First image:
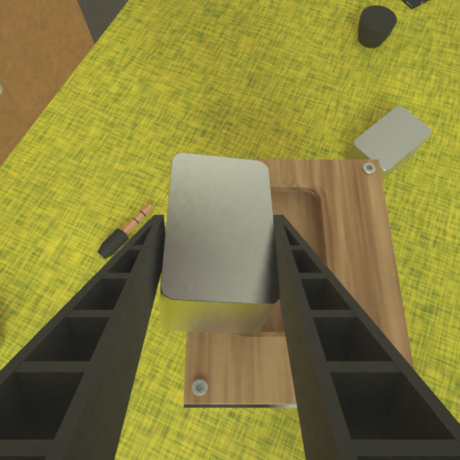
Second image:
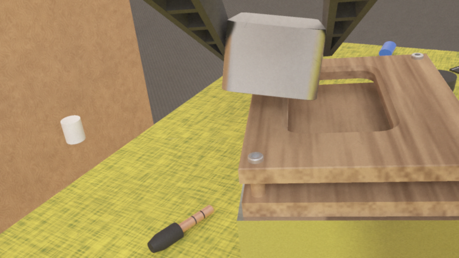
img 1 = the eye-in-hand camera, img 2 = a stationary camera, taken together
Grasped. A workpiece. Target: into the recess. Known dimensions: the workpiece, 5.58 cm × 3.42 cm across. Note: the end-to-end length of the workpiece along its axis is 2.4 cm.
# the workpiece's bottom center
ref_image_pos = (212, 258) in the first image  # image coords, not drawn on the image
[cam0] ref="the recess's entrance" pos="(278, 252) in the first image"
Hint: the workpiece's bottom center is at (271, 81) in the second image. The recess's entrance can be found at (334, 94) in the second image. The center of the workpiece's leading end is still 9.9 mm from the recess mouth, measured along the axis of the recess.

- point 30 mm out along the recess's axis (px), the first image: (288, 222)
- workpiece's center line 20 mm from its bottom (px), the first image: (219, 227)
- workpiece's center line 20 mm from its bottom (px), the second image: (276, 31)
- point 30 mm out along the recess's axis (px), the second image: (335, 24)
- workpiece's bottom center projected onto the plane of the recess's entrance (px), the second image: (272, 103)
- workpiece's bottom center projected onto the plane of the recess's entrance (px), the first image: (213, 266)
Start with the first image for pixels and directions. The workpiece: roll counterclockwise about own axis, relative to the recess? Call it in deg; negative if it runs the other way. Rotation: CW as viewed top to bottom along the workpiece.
0
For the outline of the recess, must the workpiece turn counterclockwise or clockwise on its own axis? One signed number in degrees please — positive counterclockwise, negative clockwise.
0
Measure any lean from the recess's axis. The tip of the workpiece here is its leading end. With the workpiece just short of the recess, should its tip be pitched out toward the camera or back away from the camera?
Back away from the camera
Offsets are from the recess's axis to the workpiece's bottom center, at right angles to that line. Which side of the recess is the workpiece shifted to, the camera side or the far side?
The camera side, 9.1 mm.
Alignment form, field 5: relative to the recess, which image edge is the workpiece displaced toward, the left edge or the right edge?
Left edge
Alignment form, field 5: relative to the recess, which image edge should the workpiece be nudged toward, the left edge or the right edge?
Right edge
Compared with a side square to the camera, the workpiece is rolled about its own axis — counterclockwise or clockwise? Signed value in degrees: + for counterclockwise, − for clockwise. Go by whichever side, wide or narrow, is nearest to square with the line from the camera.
+11
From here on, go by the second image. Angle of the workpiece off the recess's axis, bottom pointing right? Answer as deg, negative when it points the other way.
-9
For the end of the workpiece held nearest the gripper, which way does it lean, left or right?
right
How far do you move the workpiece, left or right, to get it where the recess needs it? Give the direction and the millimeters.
25.6 mm right
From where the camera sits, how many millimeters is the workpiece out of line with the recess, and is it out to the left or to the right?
25.6 mm, to the left
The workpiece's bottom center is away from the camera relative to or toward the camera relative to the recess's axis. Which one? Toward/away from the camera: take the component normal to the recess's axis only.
toward
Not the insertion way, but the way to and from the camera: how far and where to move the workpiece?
5.8 mm farther from the camera
